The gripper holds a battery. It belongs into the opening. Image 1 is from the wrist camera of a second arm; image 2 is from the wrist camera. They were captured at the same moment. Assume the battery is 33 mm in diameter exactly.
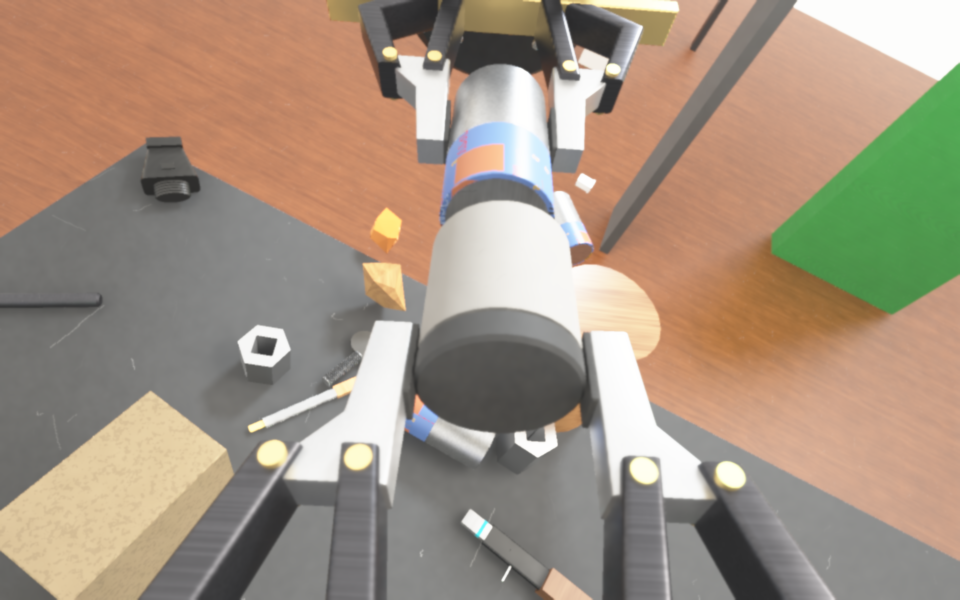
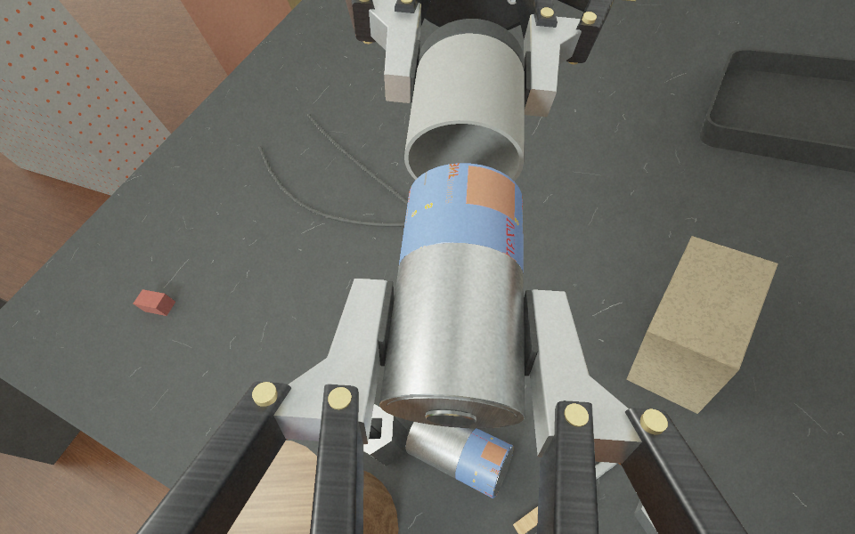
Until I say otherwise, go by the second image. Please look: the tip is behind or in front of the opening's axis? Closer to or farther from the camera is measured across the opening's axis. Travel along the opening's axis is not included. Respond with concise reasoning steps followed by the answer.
The second image: tip at [465, 200], opening at [463, 163]
The first image: tip at [496, 221], opening at [500, 256]
Let g be the gap along the axis, d the offset away from the second image's camera, and s the offset to the right in the second image
s ≈ 1.4 mm
In the second image it looks 10.6 mm out along the axis: 0.78 g + 0.63 d = 10.6
In the first image it looks 10.1 mm out along the axis: 0.67 g - 0.74 d + 0.09 s = 10.1
Solving: g = 14.1 mm, d = -0.7 mm
Answer: in front
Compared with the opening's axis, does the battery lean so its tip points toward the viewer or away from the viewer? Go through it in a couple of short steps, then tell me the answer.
Tip at [465, 200]
50 mm back along its center line: [454, 367]
If it were straight, that would be at [452, 370]
The difference has a component of 2.8 px toward the viewer
At about 0.99 px/mm, that's 2.8 / 0.99 = 2.8 mm
Its tail end leans asin(2.8 / 50) = 3° that way, so its tip points away from the viewer
Answer: away
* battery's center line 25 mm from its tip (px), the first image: [497, 168]
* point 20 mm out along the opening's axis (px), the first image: [501, 211]
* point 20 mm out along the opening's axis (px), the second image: [459, 218]
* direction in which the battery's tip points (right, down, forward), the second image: [0.09, -0.87, 0.49]
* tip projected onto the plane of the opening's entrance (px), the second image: [467, 162]
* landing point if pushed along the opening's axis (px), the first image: [496, 254]
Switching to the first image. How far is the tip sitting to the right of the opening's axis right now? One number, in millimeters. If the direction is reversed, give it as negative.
-1.3
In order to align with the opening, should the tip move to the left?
no
